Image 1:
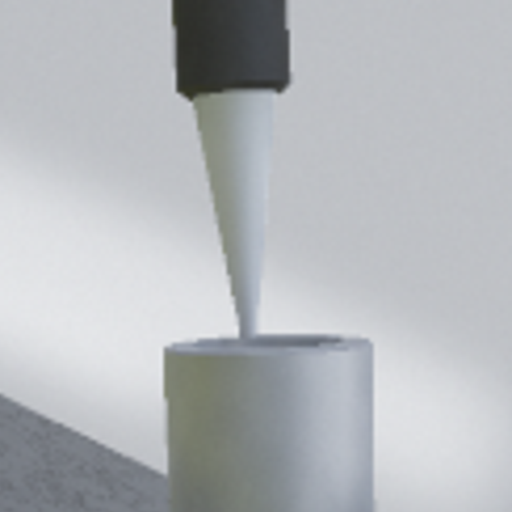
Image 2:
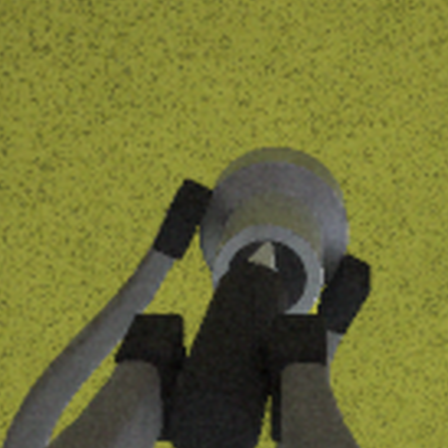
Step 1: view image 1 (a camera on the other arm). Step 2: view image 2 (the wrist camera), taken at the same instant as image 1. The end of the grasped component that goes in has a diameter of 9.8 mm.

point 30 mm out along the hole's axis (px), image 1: [263, 76]
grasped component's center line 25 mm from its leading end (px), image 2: [254, 288]
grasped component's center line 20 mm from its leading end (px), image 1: [238, 167]
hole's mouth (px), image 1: [267, 342]
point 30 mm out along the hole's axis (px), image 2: [258, 332]
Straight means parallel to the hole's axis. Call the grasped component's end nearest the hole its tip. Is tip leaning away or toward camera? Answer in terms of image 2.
toward
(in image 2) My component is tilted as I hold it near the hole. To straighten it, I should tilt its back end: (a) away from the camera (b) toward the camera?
b
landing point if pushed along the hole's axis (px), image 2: [267, 245]
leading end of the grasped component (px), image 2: [267, 246]
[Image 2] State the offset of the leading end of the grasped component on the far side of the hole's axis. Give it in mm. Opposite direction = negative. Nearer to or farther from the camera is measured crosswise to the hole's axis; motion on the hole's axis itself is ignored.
-7.2
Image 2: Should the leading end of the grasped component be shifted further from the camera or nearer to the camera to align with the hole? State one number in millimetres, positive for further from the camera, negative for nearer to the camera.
7.2
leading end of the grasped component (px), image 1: [248, 336]
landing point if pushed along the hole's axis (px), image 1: [248, 338]
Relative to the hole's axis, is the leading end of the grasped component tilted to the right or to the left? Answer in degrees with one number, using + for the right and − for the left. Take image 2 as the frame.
3
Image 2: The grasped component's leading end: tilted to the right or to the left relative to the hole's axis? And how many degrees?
3° right
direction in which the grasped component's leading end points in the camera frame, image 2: [0.04, -0.44, 0.90]
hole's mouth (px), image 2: [266, 278]
